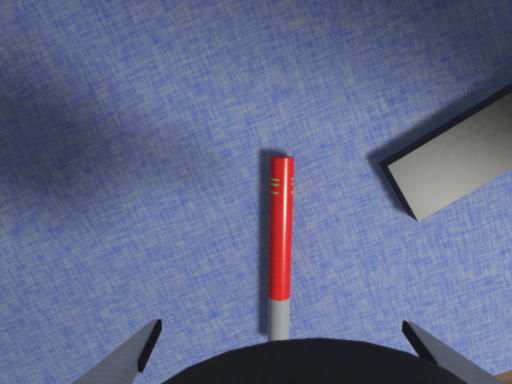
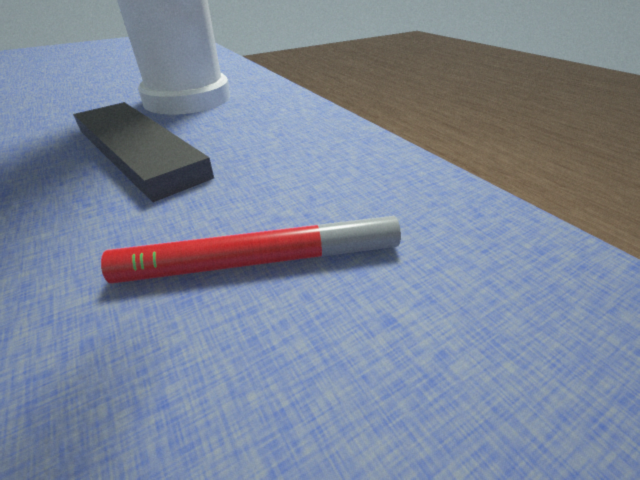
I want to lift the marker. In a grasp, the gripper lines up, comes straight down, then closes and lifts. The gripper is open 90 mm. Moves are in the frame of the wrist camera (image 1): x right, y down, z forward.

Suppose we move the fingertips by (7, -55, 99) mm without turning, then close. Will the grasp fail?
No.

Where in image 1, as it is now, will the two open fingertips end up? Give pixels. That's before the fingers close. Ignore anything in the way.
(214, 183) and (348, 184)
